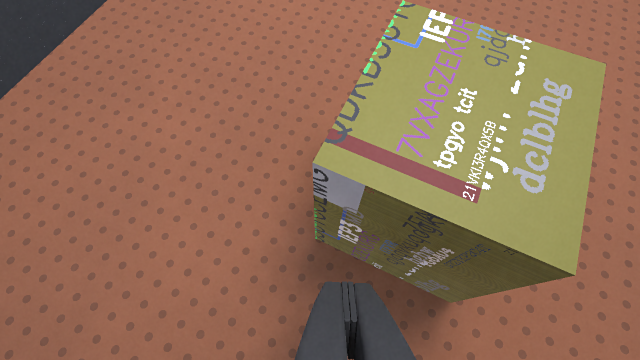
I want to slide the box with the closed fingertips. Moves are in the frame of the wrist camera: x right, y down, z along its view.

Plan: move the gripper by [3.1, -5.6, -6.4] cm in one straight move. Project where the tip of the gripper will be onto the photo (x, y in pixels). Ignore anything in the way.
[543, 119]

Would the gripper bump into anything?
No.
